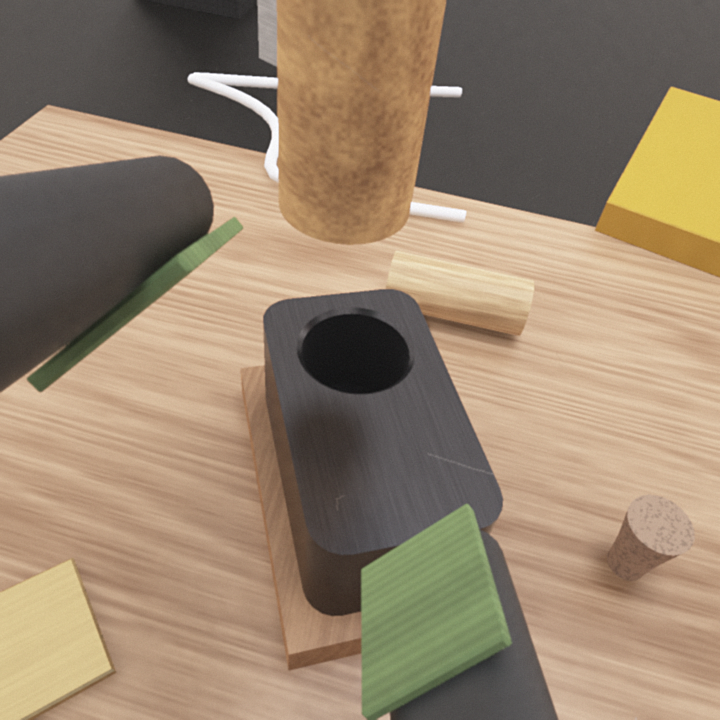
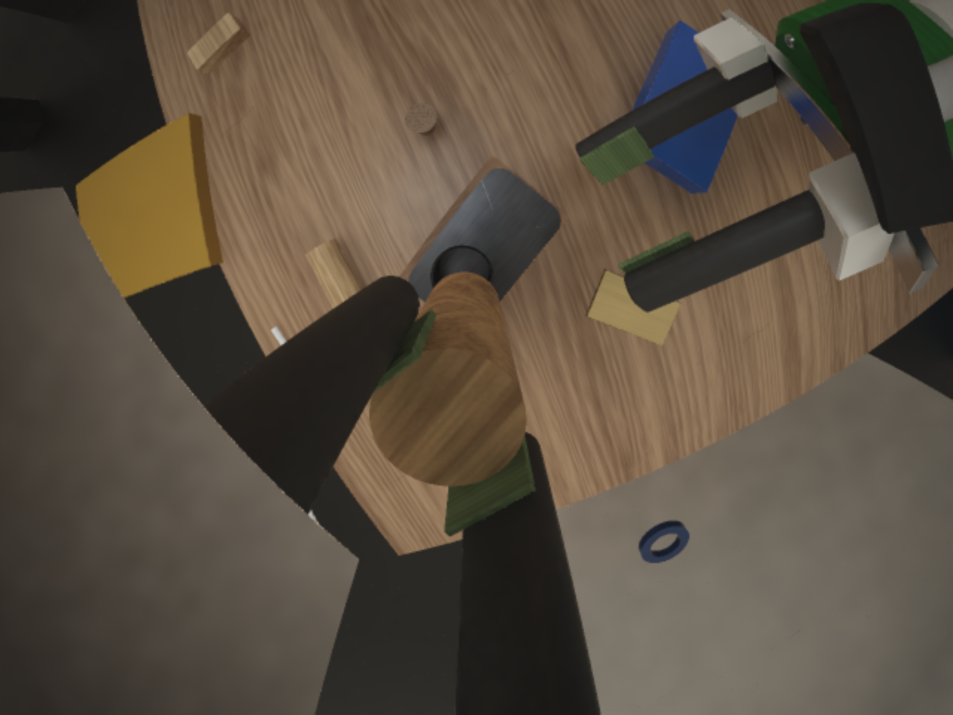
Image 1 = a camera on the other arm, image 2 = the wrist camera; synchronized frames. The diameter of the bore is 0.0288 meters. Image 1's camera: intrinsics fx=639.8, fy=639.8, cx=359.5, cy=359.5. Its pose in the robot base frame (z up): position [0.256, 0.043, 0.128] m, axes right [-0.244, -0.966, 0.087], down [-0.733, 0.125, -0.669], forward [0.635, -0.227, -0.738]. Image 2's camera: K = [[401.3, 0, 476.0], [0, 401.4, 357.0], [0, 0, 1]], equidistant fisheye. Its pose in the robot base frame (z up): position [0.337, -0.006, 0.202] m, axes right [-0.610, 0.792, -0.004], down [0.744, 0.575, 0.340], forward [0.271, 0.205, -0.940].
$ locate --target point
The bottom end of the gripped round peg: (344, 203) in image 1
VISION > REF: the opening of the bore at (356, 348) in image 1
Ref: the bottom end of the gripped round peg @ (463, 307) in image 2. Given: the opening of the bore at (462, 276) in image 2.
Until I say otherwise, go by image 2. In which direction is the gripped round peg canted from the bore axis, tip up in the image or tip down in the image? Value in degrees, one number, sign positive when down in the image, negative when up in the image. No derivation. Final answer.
-0.1

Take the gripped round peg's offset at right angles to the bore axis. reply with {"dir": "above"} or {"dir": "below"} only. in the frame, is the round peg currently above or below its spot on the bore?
{"dir": "below"}
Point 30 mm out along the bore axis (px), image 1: (367, 258)
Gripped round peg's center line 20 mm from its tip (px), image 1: (351, 115)
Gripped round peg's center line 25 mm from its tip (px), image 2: (461, 324)
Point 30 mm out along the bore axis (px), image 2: (459, 287)
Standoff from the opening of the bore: 42.9 mm
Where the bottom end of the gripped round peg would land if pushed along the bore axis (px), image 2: (466, 288)
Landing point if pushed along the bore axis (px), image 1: (333, 341)

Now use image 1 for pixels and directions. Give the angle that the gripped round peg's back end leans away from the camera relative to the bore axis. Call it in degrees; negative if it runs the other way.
0.0
